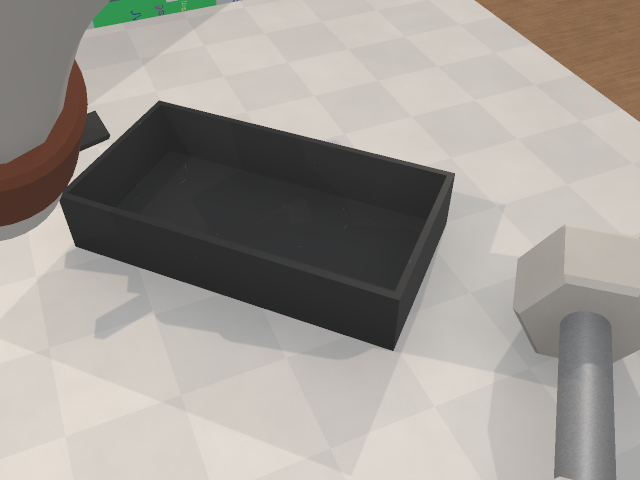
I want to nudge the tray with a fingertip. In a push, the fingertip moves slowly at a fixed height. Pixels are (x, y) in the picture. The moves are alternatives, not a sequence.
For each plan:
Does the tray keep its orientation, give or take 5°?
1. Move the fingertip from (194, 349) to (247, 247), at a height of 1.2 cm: Yes.
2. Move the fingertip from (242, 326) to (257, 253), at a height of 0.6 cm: Yes.
